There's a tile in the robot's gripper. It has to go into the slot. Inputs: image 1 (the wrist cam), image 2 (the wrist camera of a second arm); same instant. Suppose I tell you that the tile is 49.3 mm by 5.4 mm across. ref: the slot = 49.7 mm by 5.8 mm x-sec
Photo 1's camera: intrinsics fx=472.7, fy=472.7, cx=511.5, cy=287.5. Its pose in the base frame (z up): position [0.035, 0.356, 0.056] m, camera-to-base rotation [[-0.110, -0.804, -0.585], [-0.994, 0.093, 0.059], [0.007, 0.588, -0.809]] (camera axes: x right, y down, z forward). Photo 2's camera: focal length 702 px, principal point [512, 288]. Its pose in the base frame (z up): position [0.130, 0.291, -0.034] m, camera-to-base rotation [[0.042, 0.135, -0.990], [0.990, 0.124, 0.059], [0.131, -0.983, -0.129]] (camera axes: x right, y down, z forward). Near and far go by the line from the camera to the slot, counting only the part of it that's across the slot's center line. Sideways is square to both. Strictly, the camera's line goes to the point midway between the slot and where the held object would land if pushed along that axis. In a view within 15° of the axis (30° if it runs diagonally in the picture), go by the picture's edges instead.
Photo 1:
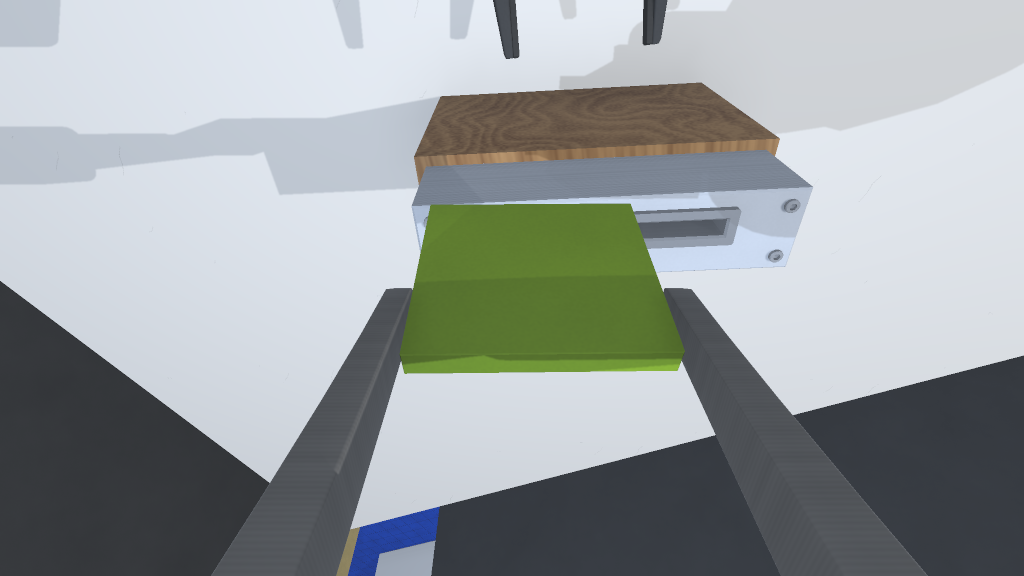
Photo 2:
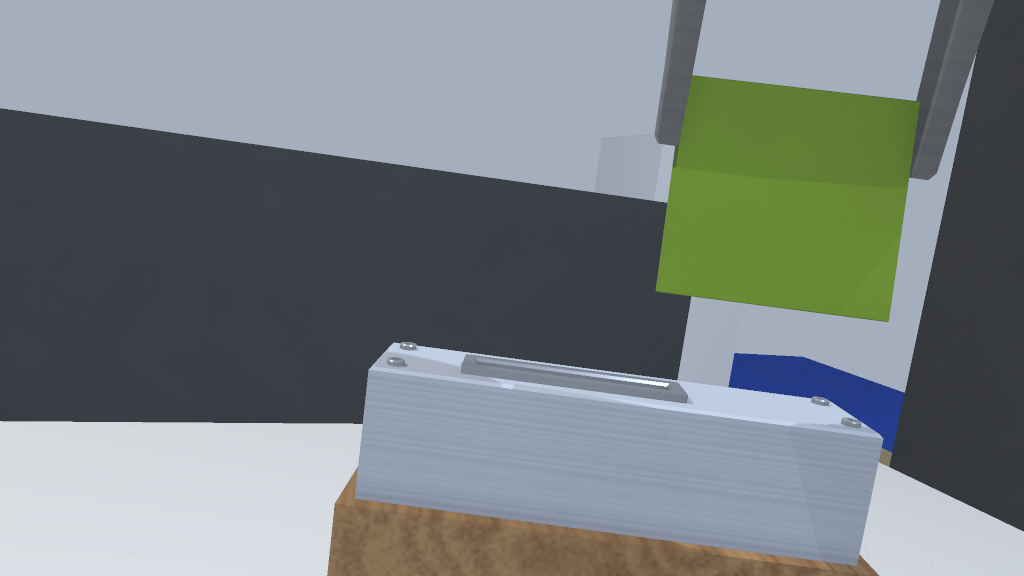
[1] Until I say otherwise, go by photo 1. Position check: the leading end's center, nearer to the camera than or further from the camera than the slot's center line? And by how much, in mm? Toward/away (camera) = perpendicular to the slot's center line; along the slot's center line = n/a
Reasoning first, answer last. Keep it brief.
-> Photo 1: leading end at [530, 212], slot at [647, 231]
Photo 2: leading end at [769, 306], slot at [573, 374]
Let g be the gap along the axis, d the offset away from photo 1's camera, and s the offset to the right in photo 1
s ≈ -29.3 mm
In photo 1 it looks -17.0 mm out along the axis: 0.55 g + 0.83 d + 0.14 s = -17.0
In photo 2 it looks 21.3 mm out along the axis: 0.97 g + 0.21 d - 0.1 s = 21.3
Solving: g = 26.0 mm, d = -32.8 mm
Answer: 32.8 mm nearer

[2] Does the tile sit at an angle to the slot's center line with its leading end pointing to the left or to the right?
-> right

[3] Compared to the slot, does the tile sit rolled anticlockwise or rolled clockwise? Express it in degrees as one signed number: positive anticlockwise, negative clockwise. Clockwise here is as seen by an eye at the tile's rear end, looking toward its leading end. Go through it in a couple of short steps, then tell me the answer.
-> Across its leading end, its midline runs from [431, 213] to [628, 212]
Matched to the slot, that would run from [432, 217] to [629, 208]
So it's rolled about 3° clockwise
Answer: -3
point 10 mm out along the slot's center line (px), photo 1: [655, 247]
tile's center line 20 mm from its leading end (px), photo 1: [534, 263]
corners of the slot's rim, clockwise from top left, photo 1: [570, 227], [728, 220], [724, 236], [570, 243]
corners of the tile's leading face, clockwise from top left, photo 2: [655, 291], [659, 292], [888, 322], [877, 320]
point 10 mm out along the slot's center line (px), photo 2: [579, 336]
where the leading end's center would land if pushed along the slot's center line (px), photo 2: [748, 421]
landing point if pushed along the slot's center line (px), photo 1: [526, 171]

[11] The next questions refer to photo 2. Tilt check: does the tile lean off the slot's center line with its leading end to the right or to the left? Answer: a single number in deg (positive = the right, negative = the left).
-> 2

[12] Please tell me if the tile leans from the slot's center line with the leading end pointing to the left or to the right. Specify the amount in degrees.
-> 2 degrees right
